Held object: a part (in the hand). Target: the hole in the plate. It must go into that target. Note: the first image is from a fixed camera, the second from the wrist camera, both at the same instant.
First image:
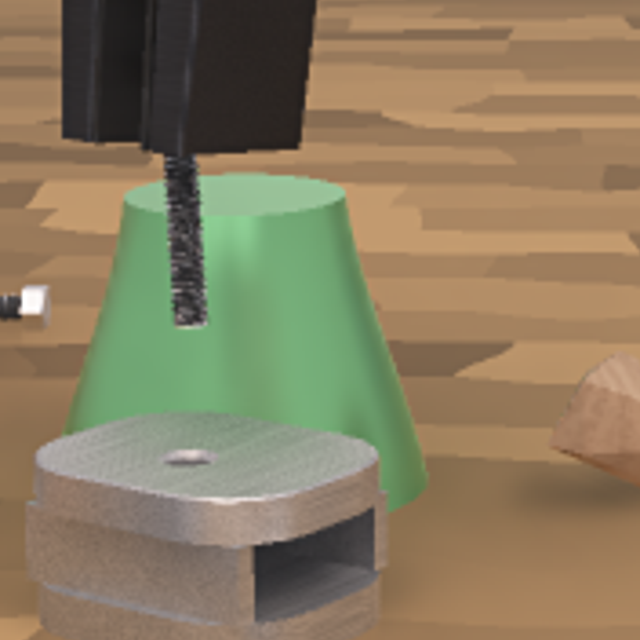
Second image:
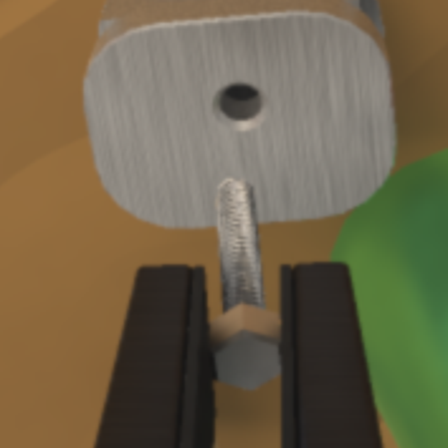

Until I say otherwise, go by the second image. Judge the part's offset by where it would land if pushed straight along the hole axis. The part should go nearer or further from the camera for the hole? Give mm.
Nearer, 0.8 mm.
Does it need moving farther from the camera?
No.
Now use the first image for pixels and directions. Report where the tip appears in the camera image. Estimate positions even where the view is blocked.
(190, 325)
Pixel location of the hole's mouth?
(188, 457)
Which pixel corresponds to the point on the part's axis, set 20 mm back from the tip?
(181, 176)
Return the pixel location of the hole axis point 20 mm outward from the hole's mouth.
(185, 312)
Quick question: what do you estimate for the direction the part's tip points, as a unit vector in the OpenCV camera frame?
[0.05, 0.99, 0.09]
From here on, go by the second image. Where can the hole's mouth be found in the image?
(240, 106)
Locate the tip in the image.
(235, 192)
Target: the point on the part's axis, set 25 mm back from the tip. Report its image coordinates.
(246, 341)
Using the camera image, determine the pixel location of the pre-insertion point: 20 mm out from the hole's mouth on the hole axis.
(236, 196)
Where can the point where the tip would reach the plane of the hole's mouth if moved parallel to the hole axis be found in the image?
(239, 111)
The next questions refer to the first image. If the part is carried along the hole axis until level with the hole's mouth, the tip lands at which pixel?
(193, 456)
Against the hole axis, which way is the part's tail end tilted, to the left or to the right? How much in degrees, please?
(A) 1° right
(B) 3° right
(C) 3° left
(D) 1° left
C
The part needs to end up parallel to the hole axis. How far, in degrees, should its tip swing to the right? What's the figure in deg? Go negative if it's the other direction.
-3
